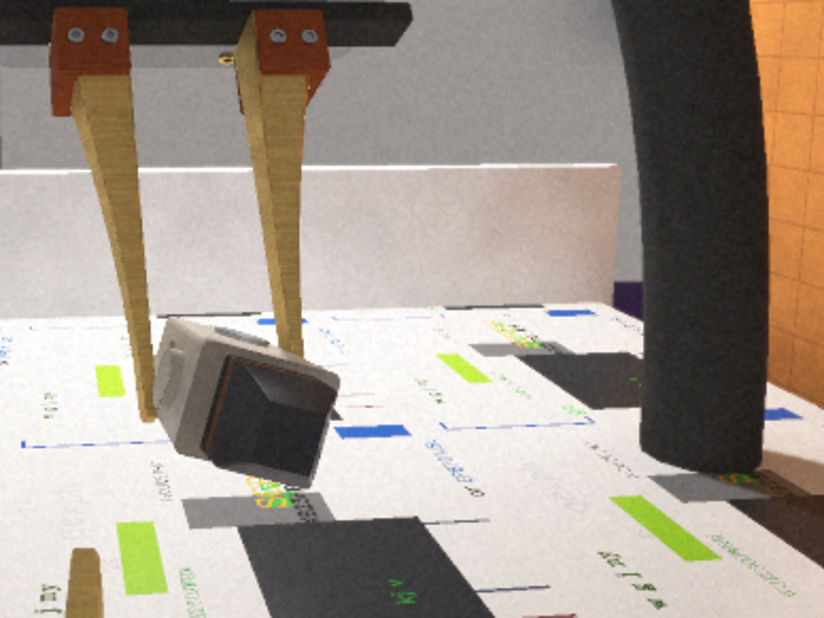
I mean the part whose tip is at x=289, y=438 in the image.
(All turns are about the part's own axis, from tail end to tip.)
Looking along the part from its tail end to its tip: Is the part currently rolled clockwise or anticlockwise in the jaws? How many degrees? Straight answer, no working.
anticlockwise, 17 degrees

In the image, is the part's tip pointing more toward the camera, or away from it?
toward

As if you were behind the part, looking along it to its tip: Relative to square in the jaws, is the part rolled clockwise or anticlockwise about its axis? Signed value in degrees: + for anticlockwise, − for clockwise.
17

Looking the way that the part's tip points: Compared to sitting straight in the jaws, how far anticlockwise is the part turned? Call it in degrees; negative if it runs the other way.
17

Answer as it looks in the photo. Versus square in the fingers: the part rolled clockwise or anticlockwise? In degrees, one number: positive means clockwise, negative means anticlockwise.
17
